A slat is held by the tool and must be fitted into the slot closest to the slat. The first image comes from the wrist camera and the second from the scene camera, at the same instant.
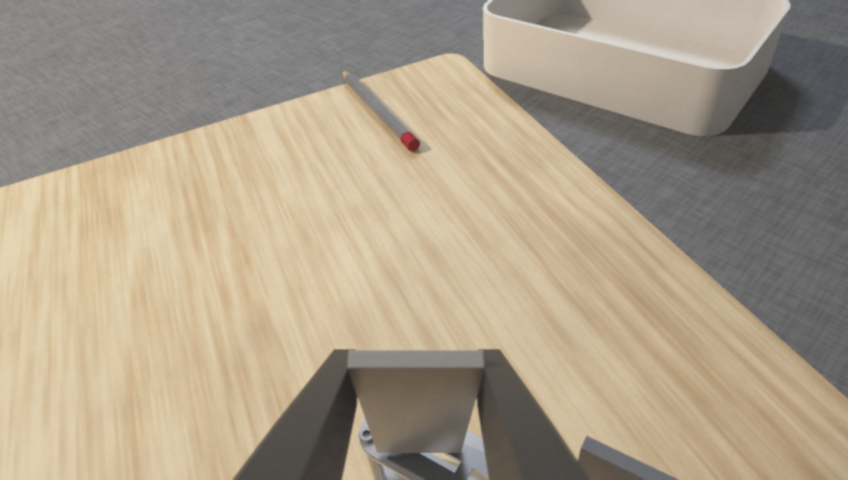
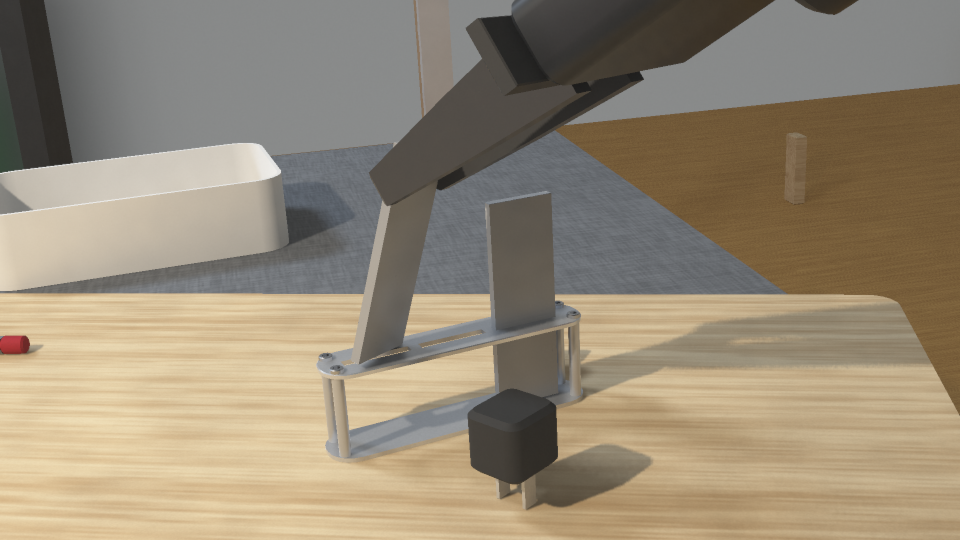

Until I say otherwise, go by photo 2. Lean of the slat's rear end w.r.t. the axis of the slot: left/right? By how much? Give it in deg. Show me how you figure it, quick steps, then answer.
Bottom at x=377, y=352
50 mm back along its center line: x=400, y=241
If it were straight, that would be at x=366, y=235
The difference has a component of 33.1 px right
At about 2.57 px/mm, that's 33.1 / 2.57 = 12.9 mm
Its rear end leans asin(12.9 / 50) = 15° that way, so its bottom points left
Answer: right, 15 degrees
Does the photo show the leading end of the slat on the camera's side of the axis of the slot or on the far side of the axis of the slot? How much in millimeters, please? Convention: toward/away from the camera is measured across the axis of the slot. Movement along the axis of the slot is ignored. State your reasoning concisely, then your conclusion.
Photo 2: bottom at x=377, y=352, slot at x=376, y=355
Photo 1: bottom at x=419, y=446, slot at x=421, y=446
Let g be the gap along the axis, d the offset away from photo 2's camera, and s the offset to the right in photo 2
s ≈ 0.3 mm
In photo 2 it looks 1.3 mm out along the axis: 0.92 g + 0.4 d = 1.3
In photo 1 it looks -0.8 mm across the axis (right is positive): 0.87 d + 0.49 s = -0.8
Solving: g = 1.9 mm, d = -1.1 mm
Answer: camera's side, 1.1 mm
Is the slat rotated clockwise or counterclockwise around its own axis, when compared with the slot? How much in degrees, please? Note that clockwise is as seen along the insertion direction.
counterclockwise, 31 degrees
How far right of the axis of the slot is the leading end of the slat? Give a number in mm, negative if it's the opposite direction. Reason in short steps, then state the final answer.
Bottom at x=377, y=352, slot at x=376, y=355
Gap along the axis ≈ 1.9 mm
Pushed straight in, it lands at x=377, y=356
Its miss has a component of 0.8 px right
Scale that way ≈ 2.47 px/mm
Offset = 0.8 / 2.47 = 0.3 mm
Answer: 0.3
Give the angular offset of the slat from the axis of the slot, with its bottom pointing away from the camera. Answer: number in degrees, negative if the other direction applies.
6
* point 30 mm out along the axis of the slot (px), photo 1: x=413, y=401
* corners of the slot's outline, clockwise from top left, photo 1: x=390, y=422, x=461, y=461, x=454, y=472, x=383, y=432
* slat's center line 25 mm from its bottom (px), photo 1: x=418, y=430
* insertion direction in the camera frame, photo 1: [0.09, 0.71, 0.70]
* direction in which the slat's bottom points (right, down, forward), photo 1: [0.00, 0.50, 0.87]
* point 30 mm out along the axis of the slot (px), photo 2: x=370, y=286
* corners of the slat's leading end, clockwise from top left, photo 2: x=350, y=360, x=394, y=340, x=402, y=344, x=358, y=365
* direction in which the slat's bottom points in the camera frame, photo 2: [-0.22, 0.89, 0.40]
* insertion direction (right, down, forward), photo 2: [0.05, 0.94, 0.33]
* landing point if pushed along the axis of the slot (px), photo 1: x=419, y=449
